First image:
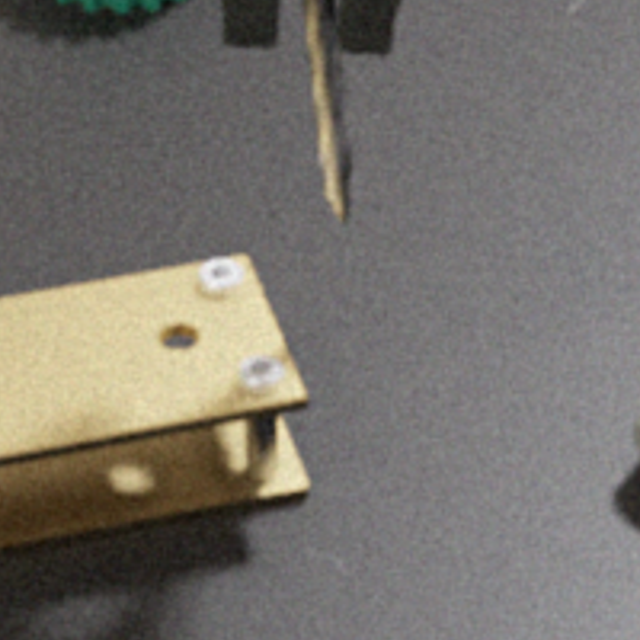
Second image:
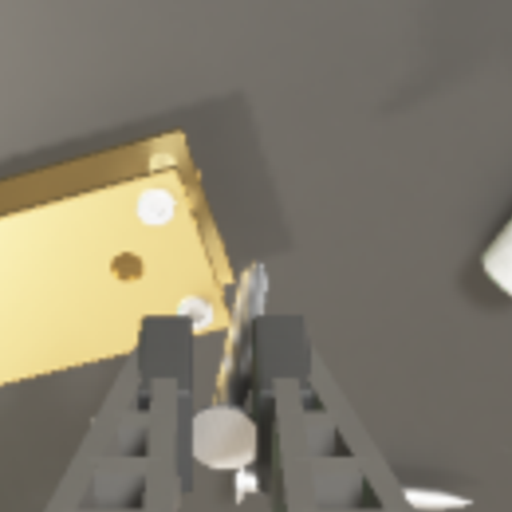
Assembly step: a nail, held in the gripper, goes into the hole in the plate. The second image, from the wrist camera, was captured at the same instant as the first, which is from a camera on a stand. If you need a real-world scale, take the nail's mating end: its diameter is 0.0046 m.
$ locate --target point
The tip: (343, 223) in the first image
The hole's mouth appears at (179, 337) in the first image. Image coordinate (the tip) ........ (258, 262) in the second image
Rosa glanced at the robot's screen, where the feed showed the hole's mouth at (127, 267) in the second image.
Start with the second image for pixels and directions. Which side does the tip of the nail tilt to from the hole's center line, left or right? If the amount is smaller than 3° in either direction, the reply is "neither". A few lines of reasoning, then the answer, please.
Tip at (258, 262)
50 mm back along its center line: (222, 438)
If it were straight, that would be at (256, 440)
The difference has a component of 33.8 px left
At about 7.4 px/mm, that's 33.8 / 7.4 = 4.6 mm
Its rear end leans asin(4.6 / 50) = 5° that way, so its tip points right
Final answer: right
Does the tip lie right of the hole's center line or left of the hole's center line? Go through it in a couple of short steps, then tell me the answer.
Tip at (258, 262), hole at (127, 267)
Gap along the axis ≈ 14.3 mm
Pushed straight in, it lands at (258, 224)
Its miss has a component of 125.7 px right
Scale that way ≈ 5.54 px/mm
Offset = 125.7 / 5.54 = 22.7 mm
Final answer: right
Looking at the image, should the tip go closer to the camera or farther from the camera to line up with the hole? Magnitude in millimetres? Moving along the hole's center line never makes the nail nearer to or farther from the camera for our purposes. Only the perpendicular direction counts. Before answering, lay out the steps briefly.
The second image: tip at (258, 262), hole at (127, 267)
The first image: tip at (343, 223), hole at (179, 337)
Let g be the gap along the axis, d the offset away from the second image's camera, and s the offset to the right in the second image
s ≈ 22.7 mm
In the second image it looks -4.9 mm out along the axis: 0.49 g + 0.87 d - 0.08 s = -4.9
In the first image it looks 15.6 mm out along the axis: 0.77 g - 0.63 d - 0.12 s = 15.6
Solving: g = 14.3 mm, d = -11.6 mm
Final answer: farther, 11.6 mm
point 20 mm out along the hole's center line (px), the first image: (176, 228)
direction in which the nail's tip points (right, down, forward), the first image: [0.09, 0.84, 0.53]
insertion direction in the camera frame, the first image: [0.00, 0.84, 0.54]
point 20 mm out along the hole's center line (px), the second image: (116, 324)
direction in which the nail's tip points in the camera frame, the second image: [0.14, -0.48, 0.86]
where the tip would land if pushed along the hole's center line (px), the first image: (343, 299)
